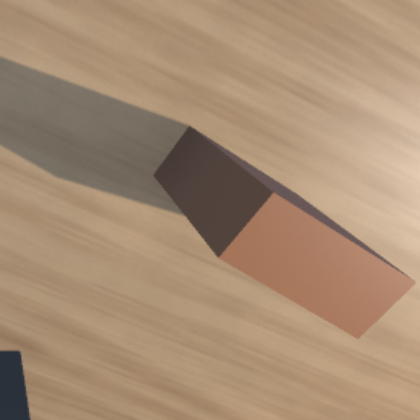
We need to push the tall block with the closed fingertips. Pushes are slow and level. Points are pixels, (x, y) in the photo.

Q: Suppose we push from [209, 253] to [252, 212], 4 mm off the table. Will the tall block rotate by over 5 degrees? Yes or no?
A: Yes
